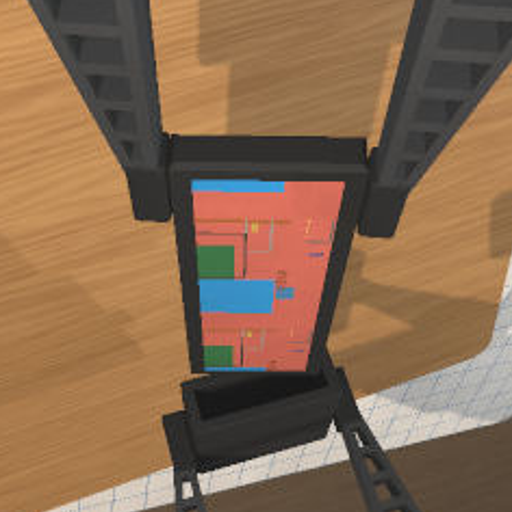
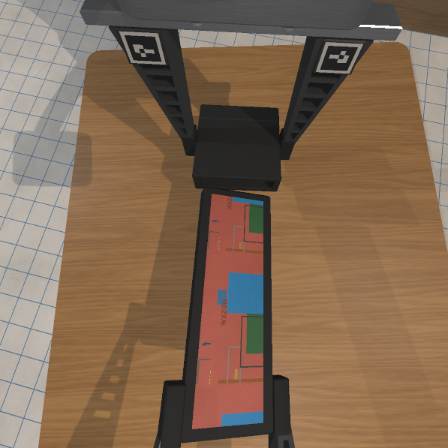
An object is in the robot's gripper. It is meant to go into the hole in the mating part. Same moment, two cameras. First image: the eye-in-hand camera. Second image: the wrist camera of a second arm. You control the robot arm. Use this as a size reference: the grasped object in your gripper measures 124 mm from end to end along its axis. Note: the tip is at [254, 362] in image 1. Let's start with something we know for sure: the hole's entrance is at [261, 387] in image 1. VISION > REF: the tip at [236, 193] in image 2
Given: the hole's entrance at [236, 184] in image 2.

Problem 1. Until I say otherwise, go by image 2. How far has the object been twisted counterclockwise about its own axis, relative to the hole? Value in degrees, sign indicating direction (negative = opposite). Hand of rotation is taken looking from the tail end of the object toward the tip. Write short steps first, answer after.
Across its tip, its midline runs from [205, 188] to [265, 197]
Matched to the hole, that would run from [204, 191] to [267, 194]
So it's rolled about 16° clockwise
=> -16

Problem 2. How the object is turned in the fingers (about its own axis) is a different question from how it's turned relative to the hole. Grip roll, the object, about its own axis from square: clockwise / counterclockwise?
counterclockwise

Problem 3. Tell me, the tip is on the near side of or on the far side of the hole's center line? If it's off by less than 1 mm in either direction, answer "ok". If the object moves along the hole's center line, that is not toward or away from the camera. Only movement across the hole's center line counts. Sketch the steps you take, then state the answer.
Image 2: tip at [236, 193], hole at [236, 184]
Image 1: tip at [254, 362], hole at [261, 387]
Let g be the gap along the axis, d the offset away from image 2's camera, and s the offset to the right in image 2
s ≈ 0.0 mm
In image 2 it looks 5.9 mm out along the axis: 0.91 g + 0.41 d = 5.9
In image 1 it looks 8.5 mm out along the axis: 0.34 g + 0.87 d - 0.36 s = 8.5
Solving: g = 2.5 mm, d = 8.8 mm
=> far side
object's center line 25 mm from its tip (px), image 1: [256, 333]
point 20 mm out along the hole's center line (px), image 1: [263, 366]
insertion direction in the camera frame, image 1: [-0.03, 0.48, 0.87]
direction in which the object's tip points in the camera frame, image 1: [-0.03, 0.50, 0.87]
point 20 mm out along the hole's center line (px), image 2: [235, 214]
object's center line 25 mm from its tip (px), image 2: [234, 230]
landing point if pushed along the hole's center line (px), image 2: [236, 189]
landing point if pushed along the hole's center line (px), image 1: [254, 365]
